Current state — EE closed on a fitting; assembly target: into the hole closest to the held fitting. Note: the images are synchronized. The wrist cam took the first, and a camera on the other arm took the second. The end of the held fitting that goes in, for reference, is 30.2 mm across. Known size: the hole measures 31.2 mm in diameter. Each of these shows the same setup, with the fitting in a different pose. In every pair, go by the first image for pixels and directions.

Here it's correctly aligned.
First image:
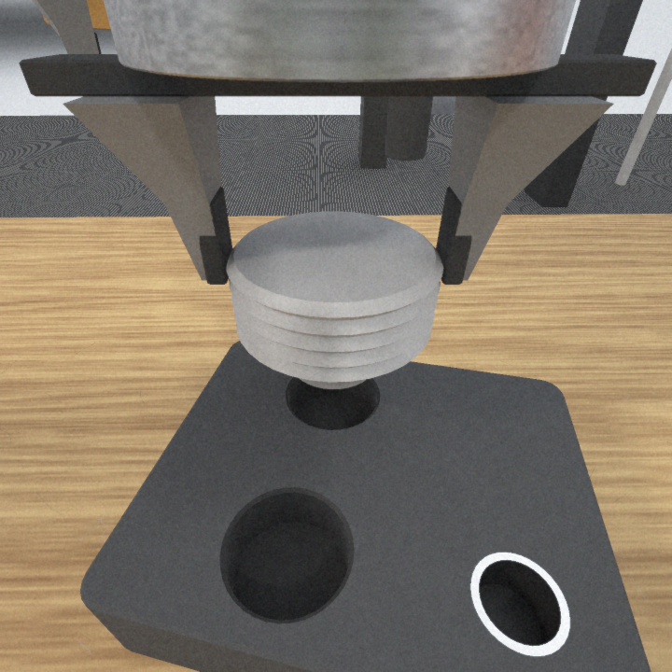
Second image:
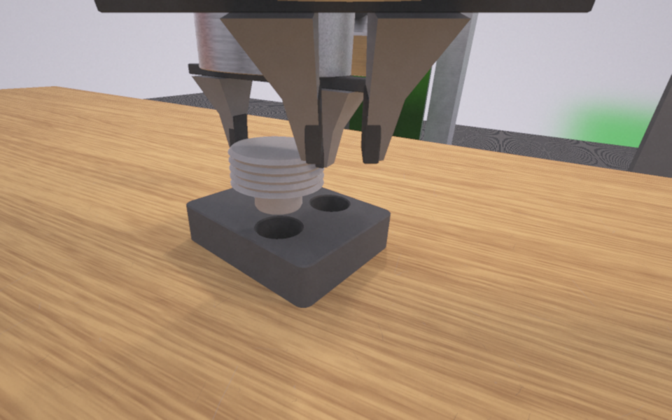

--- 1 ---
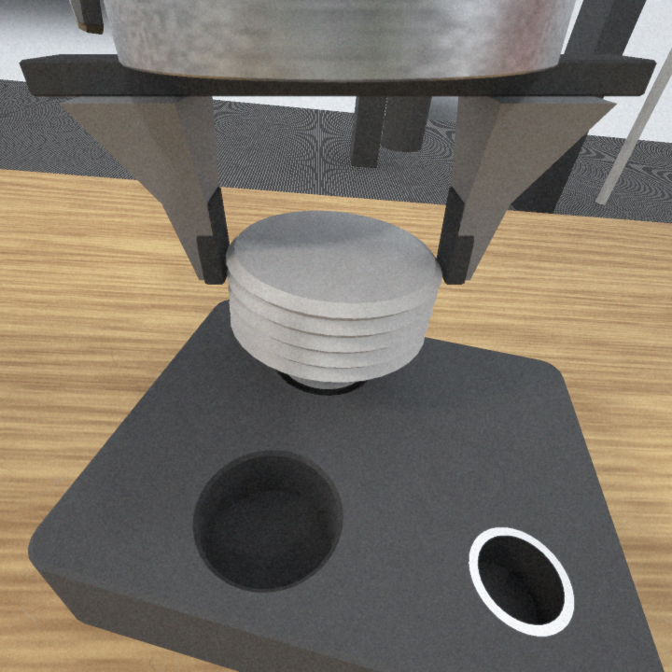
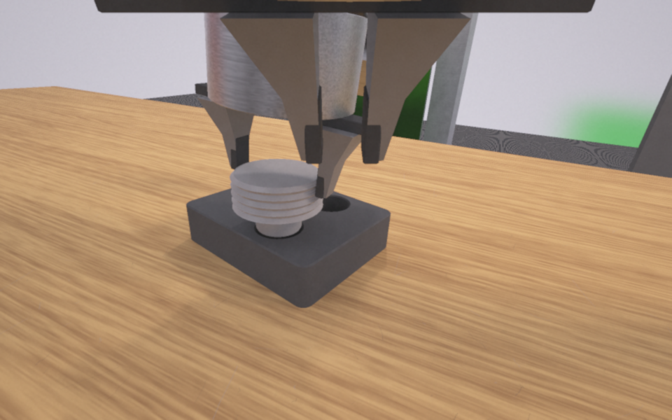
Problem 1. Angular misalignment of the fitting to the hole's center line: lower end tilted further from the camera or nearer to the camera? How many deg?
0°

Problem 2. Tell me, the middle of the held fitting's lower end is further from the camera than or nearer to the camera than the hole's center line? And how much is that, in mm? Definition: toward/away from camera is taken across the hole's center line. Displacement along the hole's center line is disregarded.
0.0 mm
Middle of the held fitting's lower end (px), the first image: (324, 357)
